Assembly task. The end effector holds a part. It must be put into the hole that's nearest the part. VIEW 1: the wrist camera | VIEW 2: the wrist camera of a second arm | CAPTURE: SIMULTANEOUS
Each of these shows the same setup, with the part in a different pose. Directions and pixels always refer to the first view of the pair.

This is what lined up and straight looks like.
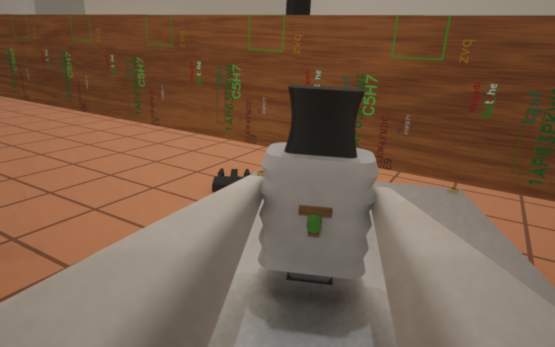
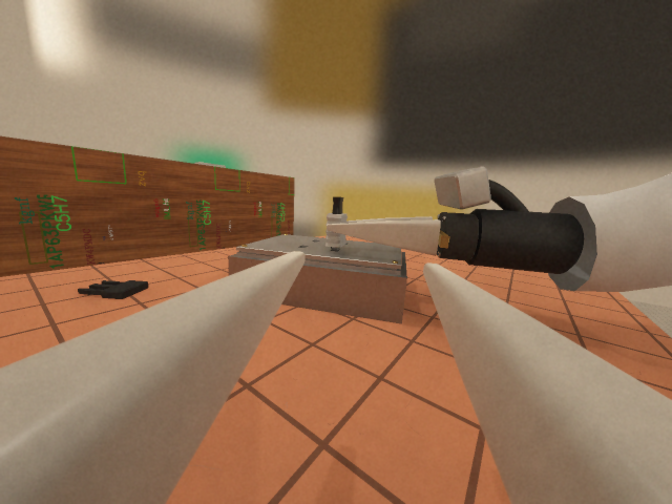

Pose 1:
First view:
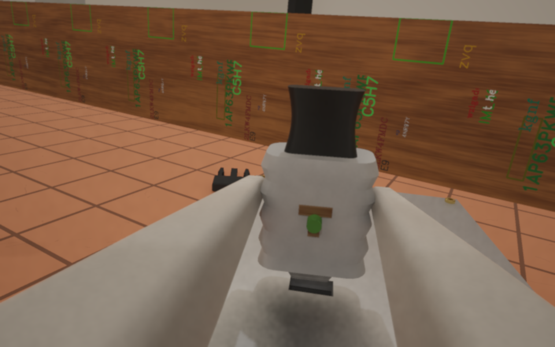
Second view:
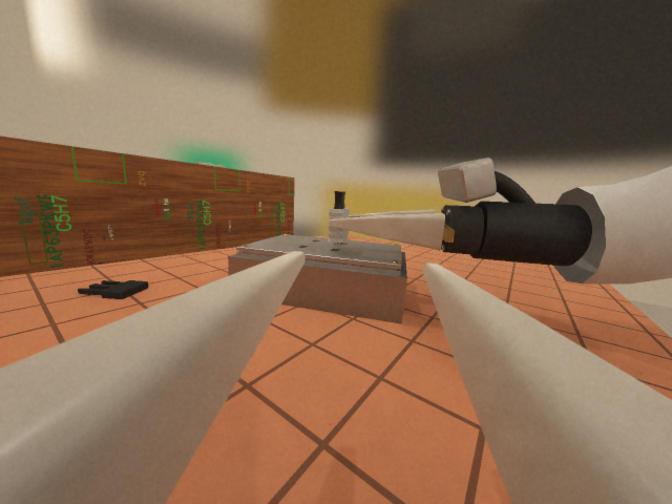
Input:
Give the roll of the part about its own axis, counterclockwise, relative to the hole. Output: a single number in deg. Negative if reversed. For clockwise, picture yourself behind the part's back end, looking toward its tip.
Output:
0
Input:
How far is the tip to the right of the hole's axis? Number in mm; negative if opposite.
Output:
-0.8
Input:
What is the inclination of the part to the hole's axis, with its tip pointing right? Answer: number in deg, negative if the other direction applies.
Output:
2
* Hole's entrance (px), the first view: (311, 285)
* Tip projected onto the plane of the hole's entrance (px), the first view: (307, 290)
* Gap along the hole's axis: 5.6 mm
